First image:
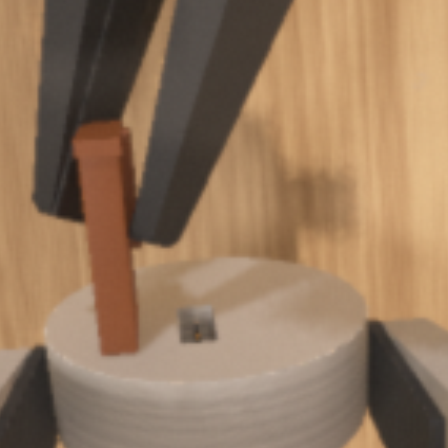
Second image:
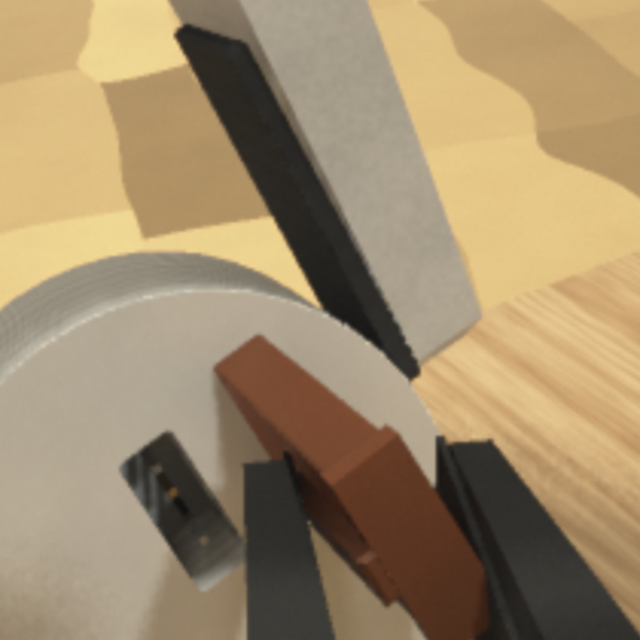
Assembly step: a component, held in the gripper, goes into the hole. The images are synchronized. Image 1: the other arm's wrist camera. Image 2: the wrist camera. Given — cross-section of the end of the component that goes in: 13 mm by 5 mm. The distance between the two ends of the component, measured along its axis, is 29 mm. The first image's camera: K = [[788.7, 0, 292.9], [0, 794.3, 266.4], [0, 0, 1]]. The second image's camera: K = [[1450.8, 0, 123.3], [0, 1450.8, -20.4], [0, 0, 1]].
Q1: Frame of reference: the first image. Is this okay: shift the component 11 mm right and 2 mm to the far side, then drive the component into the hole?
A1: Yes. It's already straight, so go ahead.
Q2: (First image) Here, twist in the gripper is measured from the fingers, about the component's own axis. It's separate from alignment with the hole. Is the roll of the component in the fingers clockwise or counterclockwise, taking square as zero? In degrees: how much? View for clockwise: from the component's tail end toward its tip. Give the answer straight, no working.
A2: 28° counterclockwise
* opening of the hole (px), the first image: (196, 323)
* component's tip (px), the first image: (121, 336)
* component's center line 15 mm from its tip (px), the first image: (110, 233)
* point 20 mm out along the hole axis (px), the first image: (187, 188)
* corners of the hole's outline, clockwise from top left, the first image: (176, 308), (211, 305), (219, 340), (179, 344)
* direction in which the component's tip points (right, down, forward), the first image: [0.02, 0.94, 0.33]
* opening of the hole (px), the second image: (185, 511)
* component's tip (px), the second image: (274, 410)
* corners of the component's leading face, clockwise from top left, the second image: (210, 366), (258, 330), (337, 454), (290, 490)
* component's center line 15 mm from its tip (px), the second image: (342, 473)
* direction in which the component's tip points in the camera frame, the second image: [-0.23, -0.02, 0.97]
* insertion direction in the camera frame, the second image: [-0.23, -0.02, 0.97]
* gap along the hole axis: 0 mm
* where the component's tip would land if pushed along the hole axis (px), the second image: (274, 410)
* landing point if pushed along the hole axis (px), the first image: (121, 337)
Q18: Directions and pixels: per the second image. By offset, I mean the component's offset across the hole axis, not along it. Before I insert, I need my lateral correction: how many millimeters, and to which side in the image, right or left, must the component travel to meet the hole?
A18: 8 mm, left
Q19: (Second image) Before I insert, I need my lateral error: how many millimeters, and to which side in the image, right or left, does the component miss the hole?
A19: 8 mm, right
